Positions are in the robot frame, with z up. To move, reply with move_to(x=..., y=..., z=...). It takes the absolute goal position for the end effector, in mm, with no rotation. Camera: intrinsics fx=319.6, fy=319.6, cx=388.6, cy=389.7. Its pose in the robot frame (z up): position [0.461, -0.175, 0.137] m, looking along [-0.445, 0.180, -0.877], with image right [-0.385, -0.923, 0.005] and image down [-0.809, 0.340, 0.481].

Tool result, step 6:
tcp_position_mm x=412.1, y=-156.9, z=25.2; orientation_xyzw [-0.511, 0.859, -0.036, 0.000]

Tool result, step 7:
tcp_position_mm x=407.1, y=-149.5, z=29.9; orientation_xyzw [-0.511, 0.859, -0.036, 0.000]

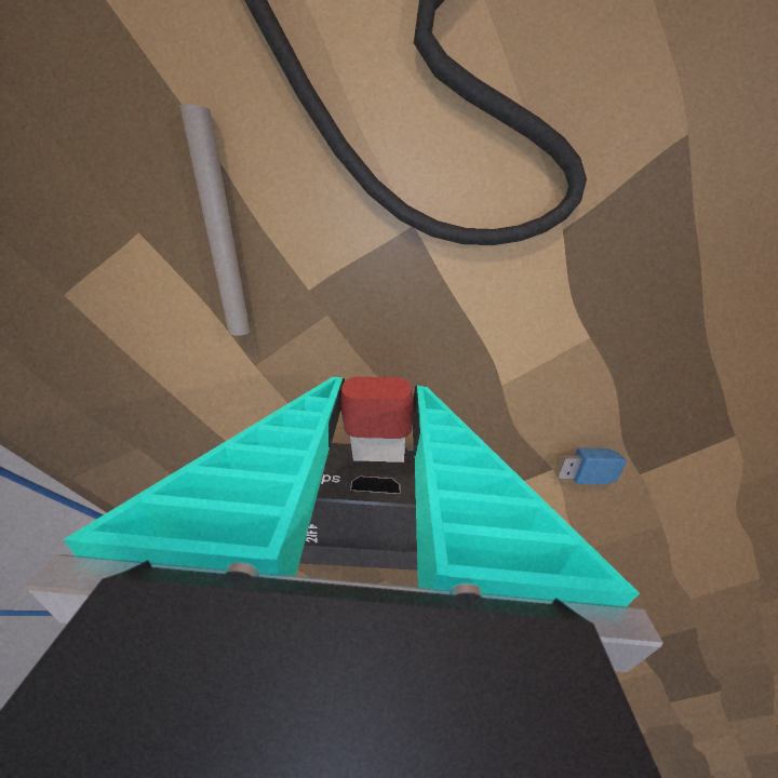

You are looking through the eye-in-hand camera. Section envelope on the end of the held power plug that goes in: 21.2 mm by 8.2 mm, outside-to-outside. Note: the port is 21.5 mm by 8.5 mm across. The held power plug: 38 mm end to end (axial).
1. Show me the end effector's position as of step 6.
x=412.1, y=-156.9, z=25.2

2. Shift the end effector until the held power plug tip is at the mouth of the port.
move_to(x=391.2, y=-140.9, z=29.7)
